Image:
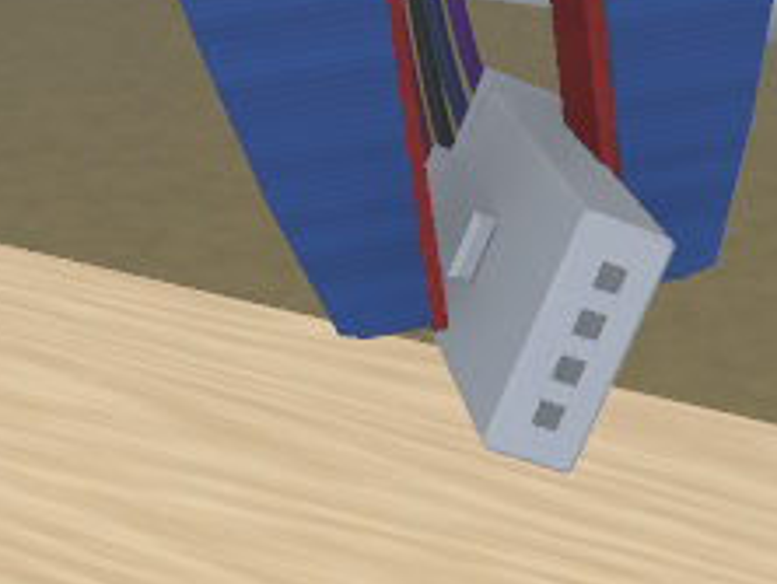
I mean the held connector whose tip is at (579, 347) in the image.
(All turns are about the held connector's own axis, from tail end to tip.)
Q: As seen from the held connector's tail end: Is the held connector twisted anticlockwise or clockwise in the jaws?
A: Anticlockwise
